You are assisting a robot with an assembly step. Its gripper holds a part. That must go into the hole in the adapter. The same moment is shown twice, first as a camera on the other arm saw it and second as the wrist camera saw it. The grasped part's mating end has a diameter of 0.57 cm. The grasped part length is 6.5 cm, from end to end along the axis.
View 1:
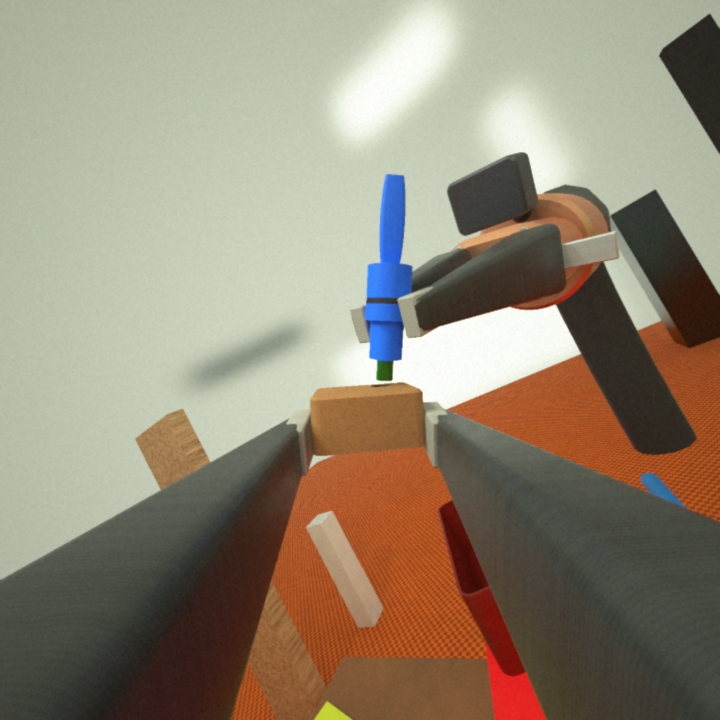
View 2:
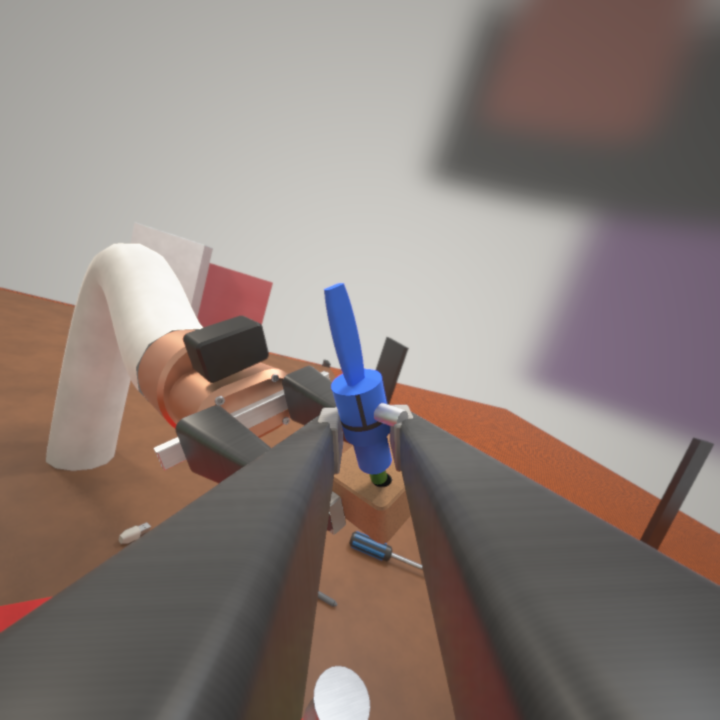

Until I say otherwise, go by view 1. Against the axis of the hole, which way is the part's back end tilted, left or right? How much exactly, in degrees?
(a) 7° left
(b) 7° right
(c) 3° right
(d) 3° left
b
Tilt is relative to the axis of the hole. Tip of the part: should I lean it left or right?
Right.
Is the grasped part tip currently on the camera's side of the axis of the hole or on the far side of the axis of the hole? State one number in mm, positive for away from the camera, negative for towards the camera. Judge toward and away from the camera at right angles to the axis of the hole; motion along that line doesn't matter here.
0
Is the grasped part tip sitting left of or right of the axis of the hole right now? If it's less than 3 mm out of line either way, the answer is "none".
none
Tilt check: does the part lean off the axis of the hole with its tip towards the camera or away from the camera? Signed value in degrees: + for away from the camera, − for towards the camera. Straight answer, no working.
+6
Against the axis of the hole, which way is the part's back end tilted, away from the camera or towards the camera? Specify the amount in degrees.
towards, 6°
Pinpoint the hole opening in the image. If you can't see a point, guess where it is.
(380, 385)
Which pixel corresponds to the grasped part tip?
(384, 380)
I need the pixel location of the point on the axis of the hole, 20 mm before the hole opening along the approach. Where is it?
(376, 326)
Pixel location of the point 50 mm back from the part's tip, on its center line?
(392, 225)
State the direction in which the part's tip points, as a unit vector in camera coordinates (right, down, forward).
[-0.04, 0.99, 0.12]
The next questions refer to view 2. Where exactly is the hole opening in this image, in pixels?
(381, 479)
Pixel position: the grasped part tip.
(378, 477)
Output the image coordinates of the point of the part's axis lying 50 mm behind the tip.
(346, 340)
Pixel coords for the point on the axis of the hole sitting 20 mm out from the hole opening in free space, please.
(381, 431)
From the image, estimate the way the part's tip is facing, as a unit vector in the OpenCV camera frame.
[0.19, 0.89, 0.42]
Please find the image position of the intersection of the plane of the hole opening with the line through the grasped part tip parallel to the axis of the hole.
(378, 481)
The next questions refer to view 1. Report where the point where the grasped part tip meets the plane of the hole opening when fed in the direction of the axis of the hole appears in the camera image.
(384, 385)
